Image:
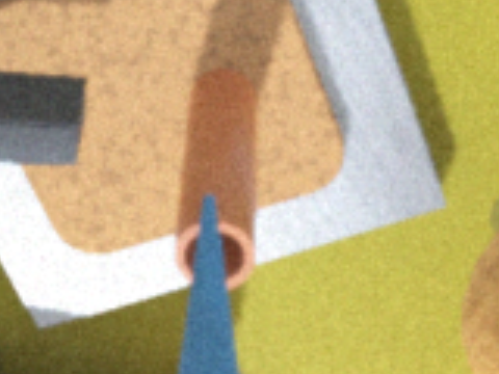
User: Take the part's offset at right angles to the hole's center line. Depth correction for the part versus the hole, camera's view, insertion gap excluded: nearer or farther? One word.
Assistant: farther
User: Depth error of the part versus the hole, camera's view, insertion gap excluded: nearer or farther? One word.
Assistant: nearer
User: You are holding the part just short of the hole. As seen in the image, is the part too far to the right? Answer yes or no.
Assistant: No
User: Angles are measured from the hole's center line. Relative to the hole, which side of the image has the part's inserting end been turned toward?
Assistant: Left
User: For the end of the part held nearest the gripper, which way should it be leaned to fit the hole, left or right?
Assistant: left
